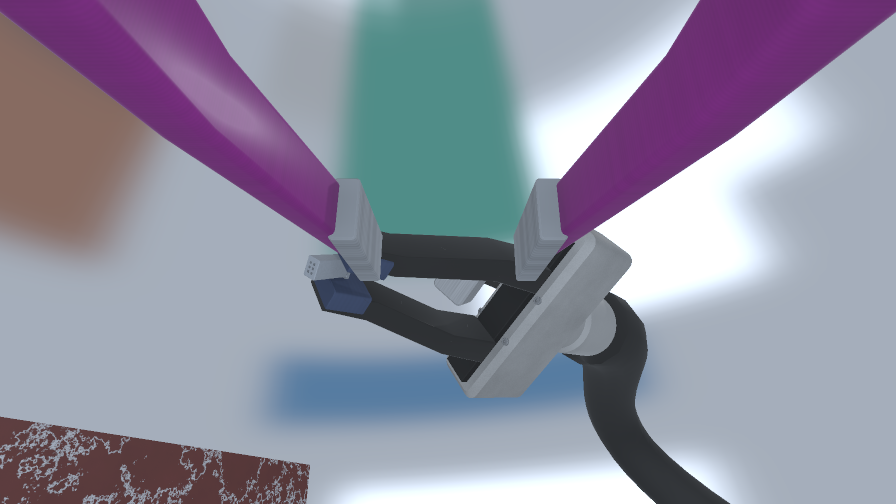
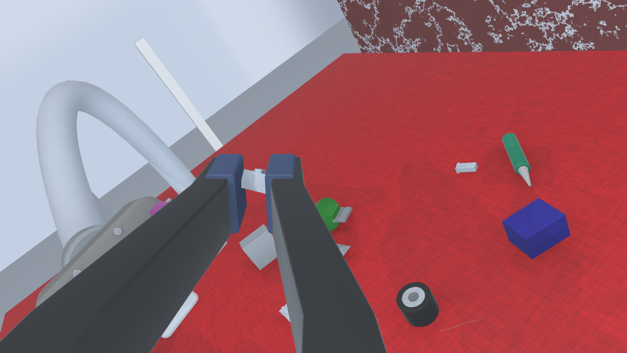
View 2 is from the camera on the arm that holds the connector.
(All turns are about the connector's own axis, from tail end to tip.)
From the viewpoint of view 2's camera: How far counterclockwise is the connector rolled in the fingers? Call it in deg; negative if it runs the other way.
-14

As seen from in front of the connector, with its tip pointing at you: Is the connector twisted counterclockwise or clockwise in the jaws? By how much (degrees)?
Counterclockwise, 14 degrees

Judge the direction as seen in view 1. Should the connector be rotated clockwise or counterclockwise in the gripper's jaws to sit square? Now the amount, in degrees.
Clockwise, 14 degrees
